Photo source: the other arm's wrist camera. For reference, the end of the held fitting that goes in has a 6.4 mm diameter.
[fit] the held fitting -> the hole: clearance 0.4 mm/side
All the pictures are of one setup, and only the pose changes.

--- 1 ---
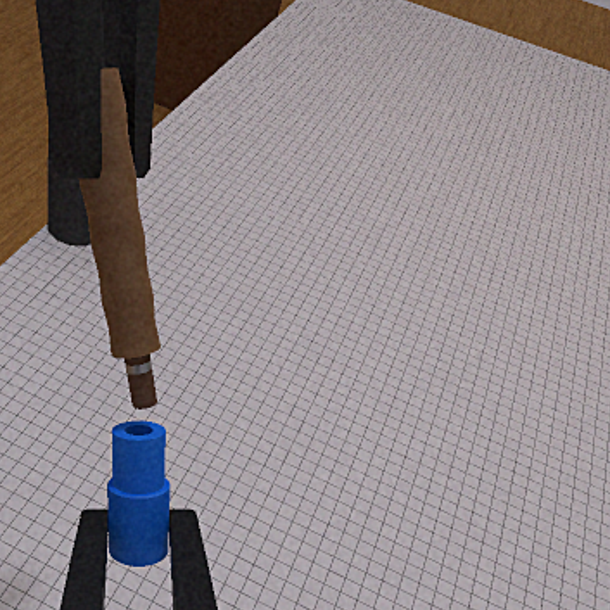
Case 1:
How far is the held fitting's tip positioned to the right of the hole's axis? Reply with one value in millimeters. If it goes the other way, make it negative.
2
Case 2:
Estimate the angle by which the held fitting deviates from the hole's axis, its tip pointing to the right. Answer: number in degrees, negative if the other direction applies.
9
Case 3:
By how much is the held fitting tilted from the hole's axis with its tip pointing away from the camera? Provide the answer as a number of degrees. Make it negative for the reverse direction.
1
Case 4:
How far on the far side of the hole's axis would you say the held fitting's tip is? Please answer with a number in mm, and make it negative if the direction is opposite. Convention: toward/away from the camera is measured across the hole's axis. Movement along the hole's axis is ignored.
1

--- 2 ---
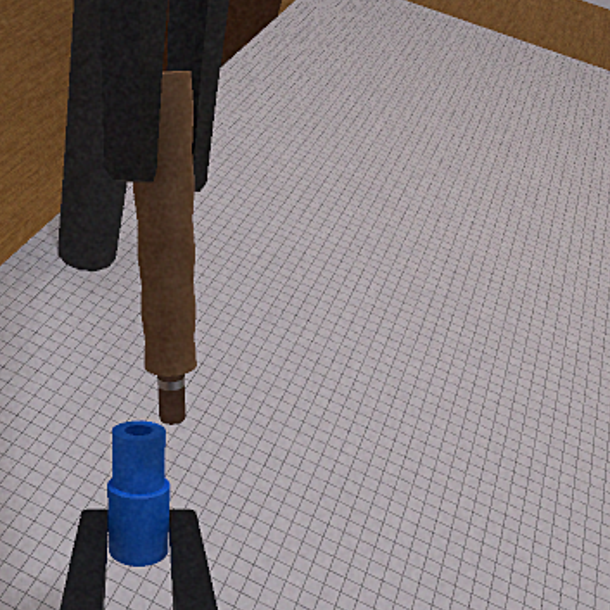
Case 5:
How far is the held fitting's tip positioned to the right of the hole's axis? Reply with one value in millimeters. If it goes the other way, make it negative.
8
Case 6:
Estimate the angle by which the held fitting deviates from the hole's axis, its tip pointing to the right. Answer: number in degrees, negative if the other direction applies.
4
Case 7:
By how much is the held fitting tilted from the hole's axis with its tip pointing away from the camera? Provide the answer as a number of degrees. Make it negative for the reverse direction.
8
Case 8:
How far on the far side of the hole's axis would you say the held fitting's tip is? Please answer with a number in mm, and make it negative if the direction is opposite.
-5

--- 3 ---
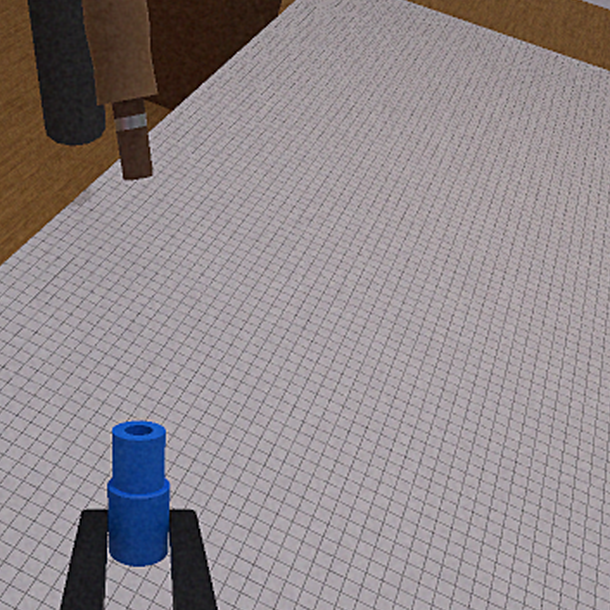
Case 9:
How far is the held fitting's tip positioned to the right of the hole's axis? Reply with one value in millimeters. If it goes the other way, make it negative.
0
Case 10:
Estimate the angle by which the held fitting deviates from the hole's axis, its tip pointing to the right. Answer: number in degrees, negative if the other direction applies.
9
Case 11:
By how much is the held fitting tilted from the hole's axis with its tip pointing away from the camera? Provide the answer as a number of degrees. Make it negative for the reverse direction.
5
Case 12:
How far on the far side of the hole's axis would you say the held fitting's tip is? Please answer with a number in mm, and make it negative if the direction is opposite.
-2

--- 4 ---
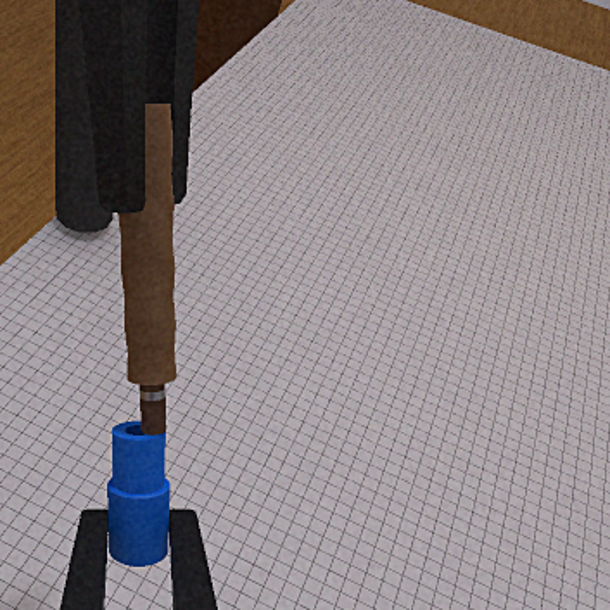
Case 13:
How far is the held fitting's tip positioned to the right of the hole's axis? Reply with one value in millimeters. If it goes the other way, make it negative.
4
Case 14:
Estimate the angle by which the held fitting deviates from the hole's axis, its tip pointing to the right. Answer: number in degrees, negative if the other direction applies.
3
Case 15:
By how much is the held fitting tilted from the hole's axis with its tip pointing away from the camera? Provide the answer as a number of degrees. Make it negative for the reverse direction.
1
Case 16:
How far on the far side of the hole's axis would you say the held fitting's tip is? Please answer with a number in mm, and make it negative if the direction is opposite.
-1

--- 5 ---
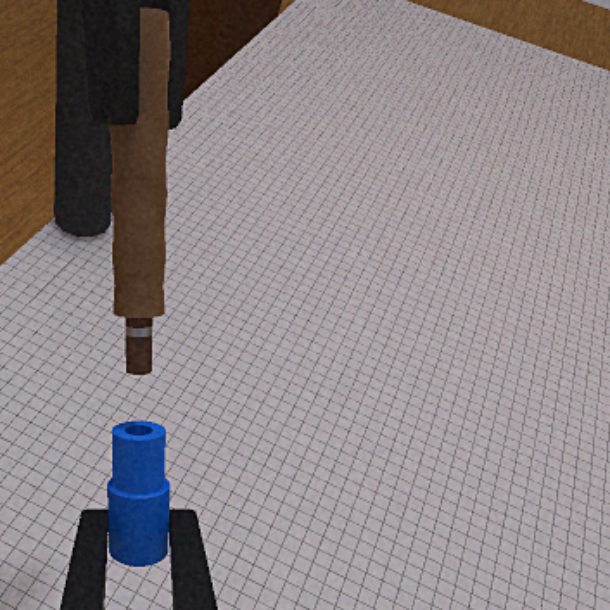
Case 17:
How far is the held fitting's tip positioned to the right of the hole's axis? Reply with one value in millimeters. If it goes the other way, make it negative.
0
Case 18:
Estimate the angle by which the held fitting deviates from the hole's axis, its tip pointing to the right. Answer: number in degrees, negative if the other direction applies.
0
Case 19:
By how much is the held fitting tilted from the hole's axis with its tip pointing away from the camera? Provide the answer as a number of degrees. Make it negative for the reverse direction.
0
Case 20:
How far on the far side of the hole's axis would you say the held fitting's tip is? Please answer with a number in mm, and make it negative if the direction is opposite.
0

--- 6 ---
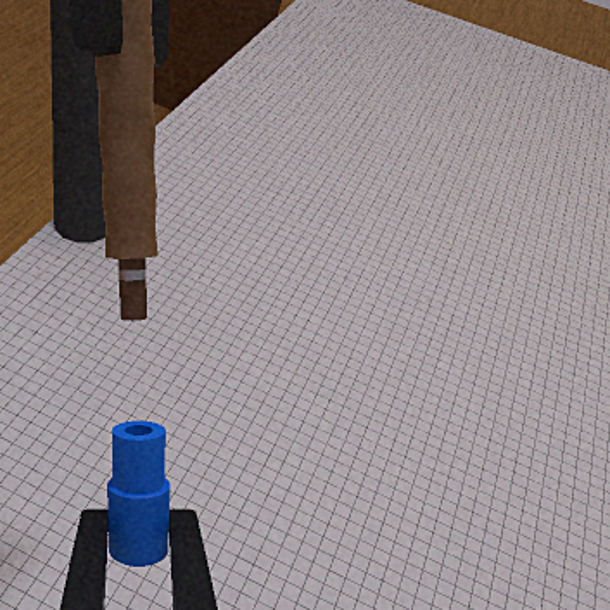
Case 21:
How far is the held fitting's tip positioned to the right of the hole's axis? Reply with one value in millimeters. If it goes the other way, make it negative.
-1
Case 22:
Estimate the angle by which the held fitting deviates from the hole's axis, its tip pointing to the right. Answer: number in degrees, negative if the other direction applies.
2
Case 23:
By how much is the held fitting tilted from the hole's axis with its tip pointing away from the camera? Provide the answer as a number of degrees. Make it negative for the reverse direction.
-2
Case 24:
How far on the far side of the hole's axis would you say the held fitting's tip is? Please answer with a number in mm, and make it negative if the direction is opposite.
3

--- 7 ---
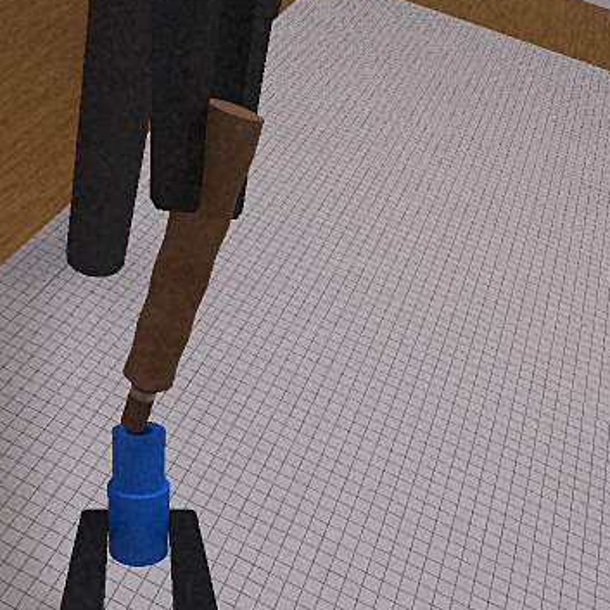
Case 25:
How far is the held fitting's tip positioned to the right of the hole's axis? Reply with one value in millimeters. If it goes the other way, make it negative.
-2
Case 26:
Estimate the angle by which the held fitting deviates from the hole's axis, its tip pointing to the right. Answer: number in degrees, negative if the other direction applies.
-15
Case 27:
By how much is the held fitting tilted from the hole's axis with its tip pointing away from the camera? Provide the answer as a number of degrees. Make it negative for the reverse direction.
14
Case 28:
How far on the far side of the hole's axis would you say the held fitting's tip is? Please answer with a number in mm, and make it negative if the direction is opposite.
-3
